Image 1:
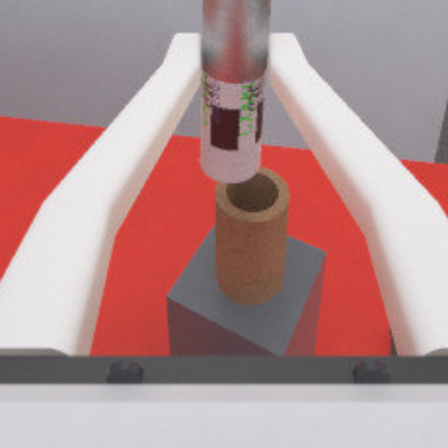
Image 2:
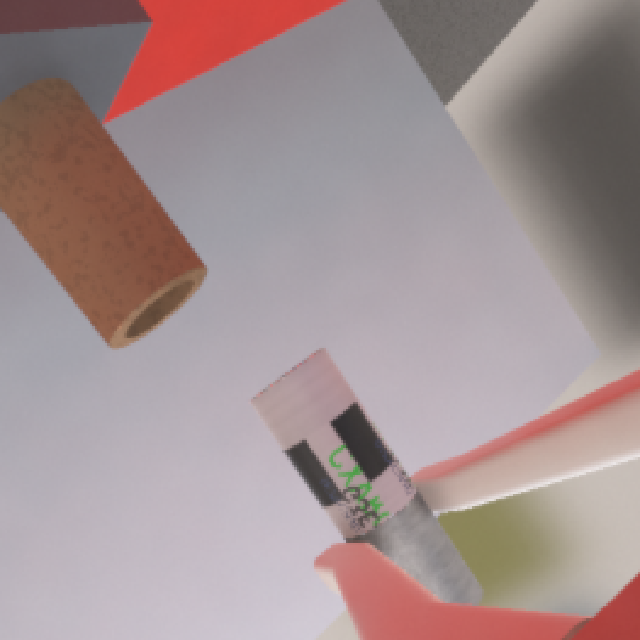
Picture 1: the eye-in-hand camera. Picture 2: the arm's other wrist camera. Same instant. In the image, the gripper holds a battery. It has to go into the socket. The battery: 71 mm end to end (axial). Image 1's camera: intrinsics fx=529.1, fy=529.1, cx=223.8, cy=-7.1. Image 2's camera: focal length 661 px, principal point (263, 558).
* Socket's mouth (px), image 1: (252, 191)
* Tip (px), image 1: (229, 162)
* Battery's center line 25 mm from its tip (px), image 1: (232, 103)
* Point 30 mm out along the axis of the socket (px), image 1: (253, 132)
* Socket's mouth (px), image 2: (159, 310)
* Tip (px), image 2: (285, 373)
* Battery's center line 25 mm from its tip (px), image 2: (345, 463)
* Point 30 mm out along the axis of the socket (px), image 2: (235, 410)
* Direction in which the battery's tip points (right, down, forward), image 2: [-0.58, -0.79, -0.20]
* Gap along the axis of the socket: 31 mm
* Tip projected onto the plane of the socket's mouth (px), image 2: (201, 258)
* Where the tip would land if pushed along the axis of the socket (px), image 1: (229, 225)
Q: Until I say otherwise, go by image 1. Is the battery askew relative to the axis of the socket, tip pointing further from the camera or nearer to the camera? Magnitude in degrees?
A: 2 degrees nearer
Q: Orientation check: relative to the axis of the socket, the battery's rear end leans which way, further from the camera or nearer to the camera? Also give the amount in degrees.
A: 2 degrees further
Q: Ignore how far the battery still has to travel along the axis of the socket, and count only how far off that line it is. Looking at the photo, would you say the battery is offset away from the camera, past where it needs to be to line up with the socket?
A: No
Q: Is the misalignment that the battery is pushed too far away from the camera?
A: No
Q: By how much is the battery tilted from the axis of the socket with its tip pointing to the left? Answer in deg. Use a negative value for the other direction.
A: 2
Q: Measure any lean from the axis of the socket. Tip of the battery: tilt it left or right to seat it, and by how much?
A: Right by 2°
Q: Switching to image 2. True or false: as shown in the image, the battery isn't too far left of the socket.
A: True
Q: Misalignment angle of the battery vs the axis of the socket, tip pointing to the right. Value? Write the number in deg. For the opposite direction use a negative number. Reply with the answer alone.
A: 2
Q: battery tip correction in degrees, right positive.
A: -2
